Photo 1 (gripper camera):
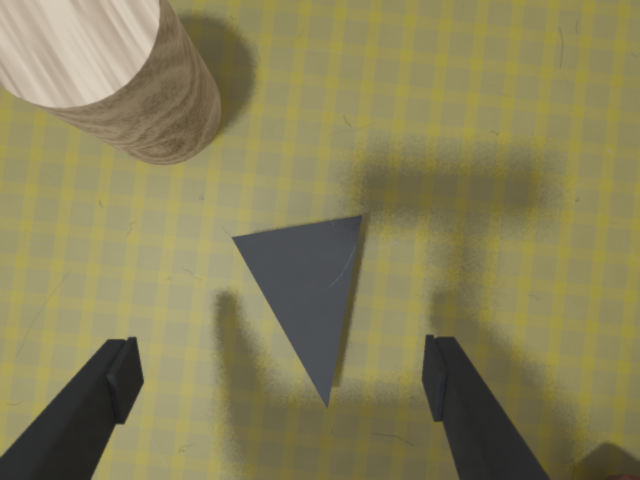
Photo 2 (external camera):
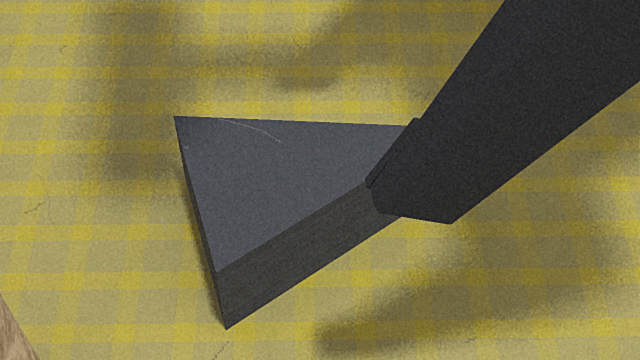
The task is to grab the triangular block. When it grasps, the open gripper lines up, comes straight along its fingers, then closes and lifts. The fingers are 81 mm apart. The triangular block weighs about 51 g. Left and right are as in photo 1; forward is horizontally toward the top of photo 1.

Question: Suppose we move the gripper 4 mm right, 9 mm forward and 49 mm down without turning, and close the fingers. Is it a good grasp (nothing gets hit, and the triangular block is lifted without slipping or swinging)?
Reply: No

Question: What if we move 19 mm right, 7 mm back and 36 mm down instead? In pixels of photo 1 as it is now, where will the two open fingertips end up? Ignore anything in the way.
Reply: [229, 359] and [455, 357]

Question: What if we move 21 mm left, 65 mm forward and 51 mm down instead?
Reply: [132, 165] and [340, 164]
